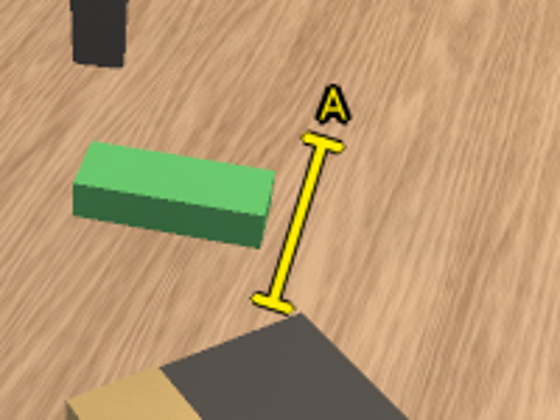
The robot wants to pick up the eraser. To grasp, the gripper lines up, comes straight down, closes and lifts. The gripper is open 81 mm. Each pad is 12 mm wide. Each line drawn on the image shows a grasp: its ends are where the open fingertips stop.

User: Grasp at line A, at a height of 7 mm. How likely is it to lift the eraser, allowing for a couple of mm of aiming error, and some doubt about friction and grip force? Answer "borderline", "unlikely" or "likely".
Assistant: unlikely
